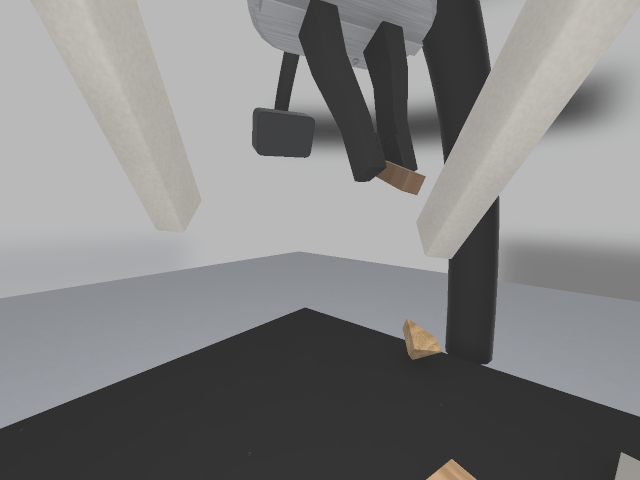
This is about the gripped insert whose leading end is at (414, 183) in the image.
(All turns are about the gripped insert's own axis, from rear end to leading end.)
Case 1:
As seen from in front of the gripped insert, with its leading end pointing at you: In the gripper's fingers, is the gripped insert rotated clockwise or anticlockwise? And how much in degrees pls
11° clockwise

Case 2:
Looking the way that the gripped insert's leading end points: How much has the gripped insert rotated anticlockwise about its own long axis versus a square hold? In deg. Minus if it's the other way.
+11

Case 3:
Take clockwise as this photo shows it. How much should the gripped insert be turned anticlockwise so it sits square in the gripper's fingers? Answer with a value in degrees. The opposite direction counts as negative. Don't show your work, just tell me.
+11
